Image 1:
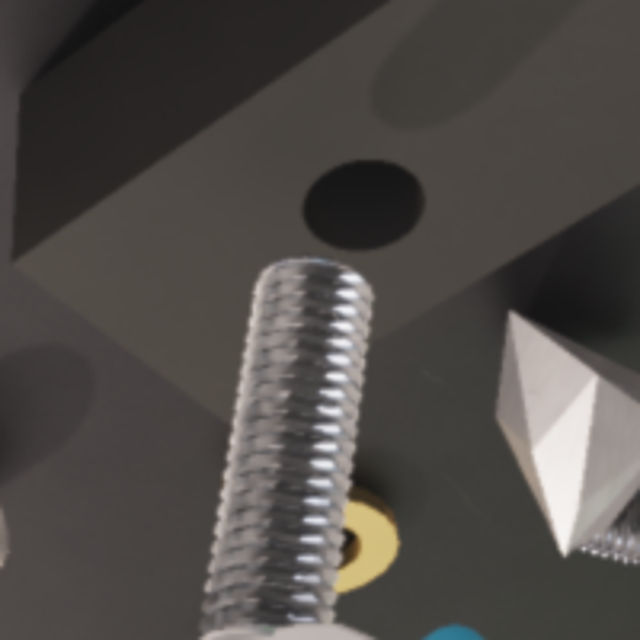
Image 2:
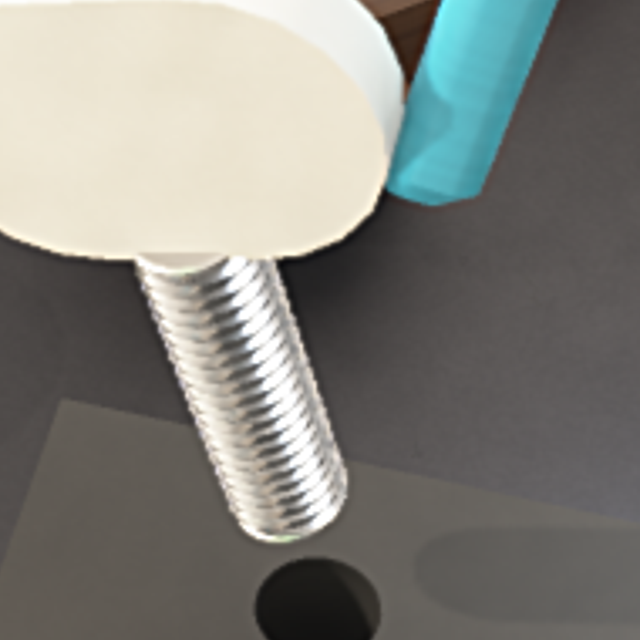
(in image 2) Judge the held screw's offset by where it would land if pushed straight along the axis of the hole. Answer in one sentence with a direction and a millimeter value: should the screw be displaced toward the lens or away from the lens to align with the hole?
It should be displaced 4.1 mm toward the lens.
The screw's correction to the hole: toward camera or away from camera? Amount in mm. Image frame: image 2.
Toward camera, 4.1 mm.
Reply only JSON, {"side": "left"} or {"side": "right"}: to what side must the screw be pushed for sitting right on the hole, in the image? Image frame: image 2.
{"side": "right"}
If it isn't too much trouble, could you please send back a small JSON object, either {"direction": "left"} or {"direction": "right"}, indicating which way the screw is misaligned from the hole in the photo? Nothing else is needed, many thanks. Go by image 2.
{"direction": "left"}
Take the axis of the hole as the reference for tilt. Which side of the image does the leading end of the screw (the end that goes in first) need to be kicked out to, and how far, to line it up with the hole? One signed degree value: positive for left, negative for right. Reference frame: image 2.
16°
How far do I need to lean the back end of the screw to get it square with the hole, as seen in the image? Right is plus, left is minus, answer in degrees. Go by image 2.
16°
